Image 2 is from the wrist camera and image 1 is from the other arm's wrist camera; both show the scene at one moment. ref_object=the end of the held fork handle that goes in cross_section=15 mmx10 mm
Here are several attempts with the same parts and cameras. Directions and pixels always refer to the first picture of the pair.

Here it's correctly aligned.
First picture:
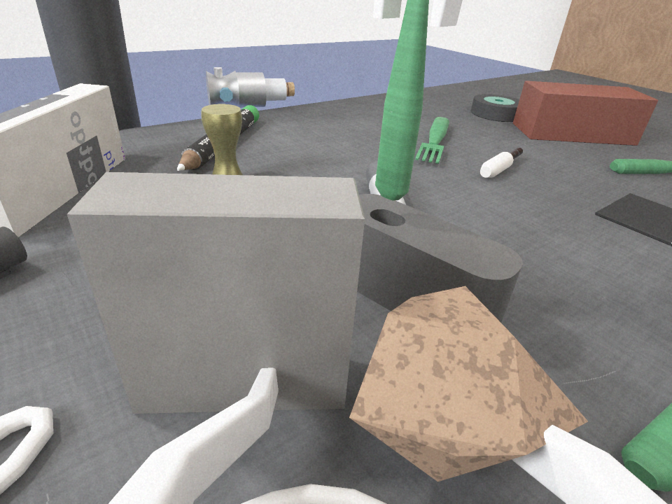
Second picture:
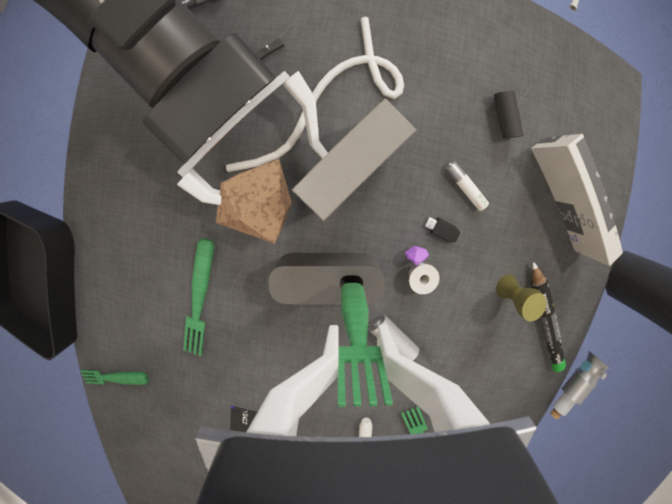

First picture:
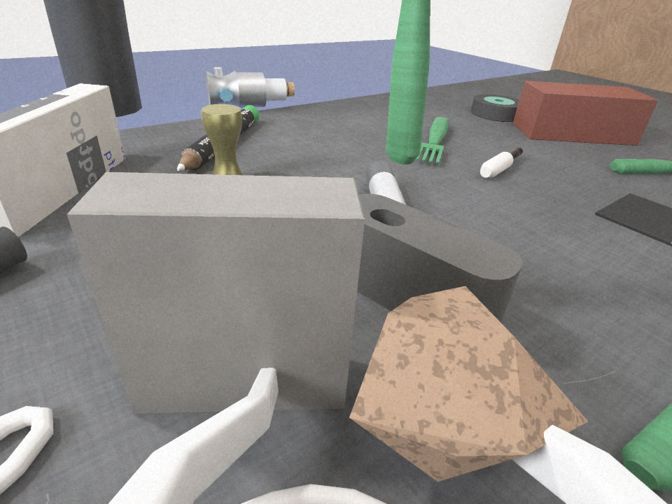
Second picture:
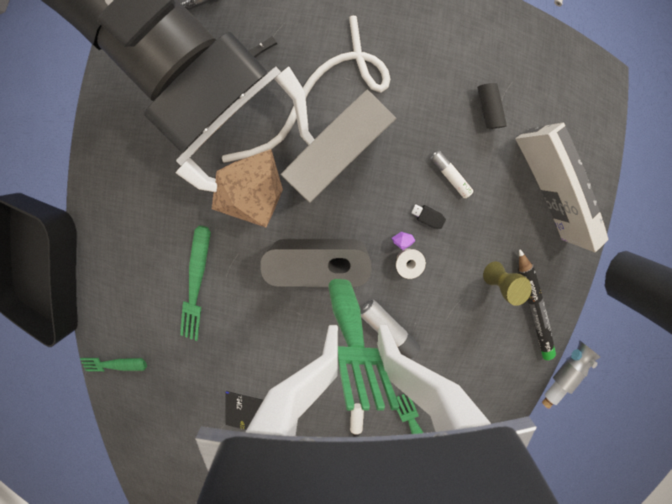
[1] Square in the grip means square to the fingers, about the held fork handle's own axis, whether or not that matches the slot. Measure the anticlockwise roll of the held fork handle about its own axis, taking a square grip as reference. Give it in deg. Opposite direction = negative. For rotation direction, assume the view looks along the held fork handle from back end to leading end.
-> -8

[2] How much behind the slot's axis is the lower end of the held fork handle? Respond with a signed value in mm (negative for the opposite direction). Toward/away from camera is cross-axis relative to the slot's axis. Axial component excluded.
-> 4

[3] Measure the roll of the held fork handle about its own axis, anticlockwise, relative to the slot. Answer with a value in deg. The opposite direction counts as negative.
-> -8

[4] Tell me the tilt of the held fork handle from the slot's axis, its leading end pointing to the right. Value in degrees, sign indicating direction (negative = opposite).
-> 3

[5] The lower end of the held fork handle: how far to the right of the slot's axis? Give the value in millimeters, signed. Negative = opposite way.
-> 3
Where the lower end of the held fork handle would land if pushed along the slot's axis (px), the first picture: (394, 213)

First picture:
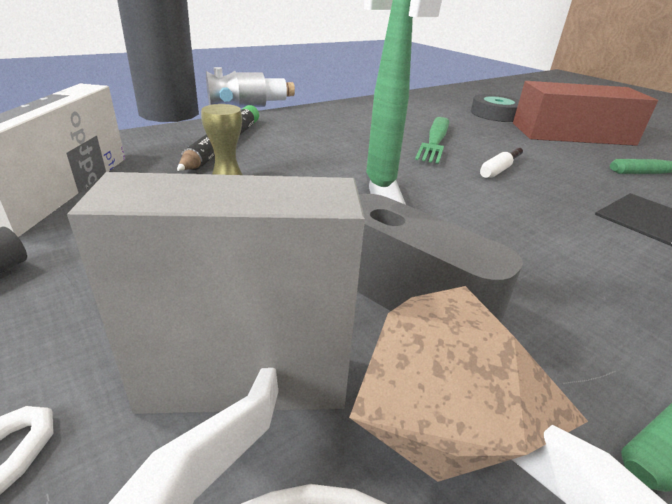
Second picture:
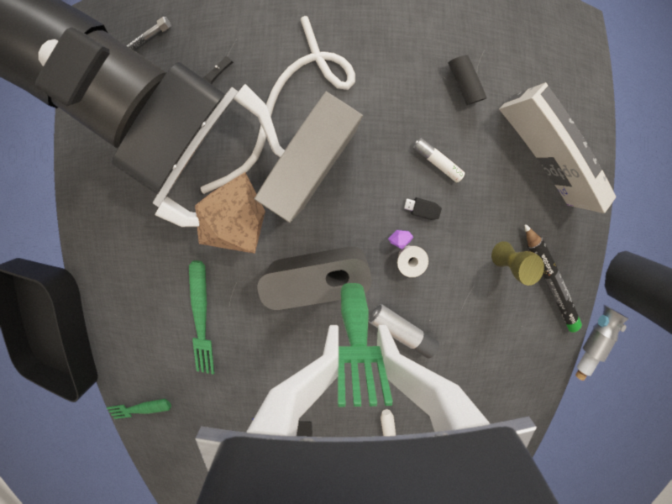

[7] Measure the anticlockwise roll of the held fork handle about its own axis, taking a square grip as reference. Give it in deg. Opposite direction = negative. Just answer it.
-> 0

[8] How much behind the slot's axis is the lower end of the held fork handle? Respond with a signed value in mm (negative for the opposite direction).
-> 9

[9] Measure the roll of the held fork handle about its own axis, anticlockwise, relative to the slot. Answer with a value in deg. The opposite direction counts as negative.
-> -11

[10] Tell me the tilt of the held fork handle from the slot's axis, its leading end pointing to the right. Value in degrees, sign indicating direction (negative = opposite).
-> 0

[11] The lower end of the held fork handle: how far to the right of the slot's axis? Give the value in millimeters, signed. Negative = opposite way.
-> -5
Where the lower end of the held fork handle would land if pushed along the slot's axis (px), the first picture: (377, 206)

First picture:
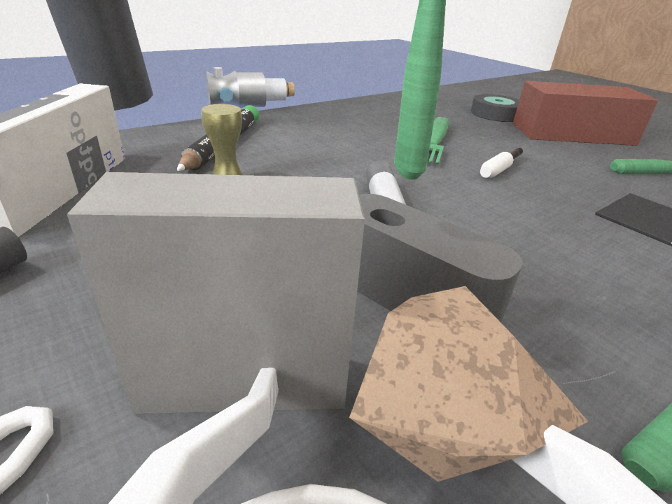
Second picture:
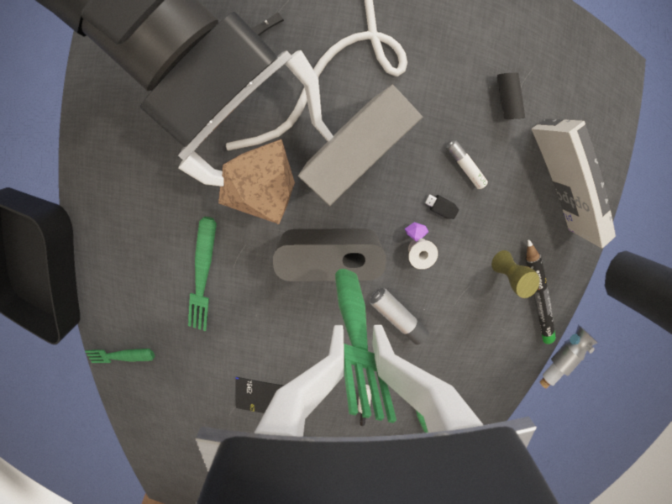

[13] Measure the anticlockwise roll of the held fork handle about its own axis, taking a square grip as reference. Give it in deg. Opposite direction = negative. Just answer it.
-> -26

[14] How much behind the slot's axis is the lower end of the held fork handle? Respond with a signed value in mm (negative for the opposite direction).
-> -3

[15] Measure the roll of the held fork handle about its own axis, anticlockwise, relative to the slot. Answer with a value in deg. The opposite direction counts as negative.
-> -25

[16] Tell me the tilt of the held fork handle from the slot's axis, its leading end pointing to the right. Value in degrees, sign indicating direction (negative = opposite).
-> 1

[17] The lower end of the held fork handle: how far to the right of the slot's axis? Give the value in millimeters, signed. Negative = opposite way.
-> 6
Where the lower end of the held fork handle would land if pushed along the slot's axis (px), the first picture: (400, 222)
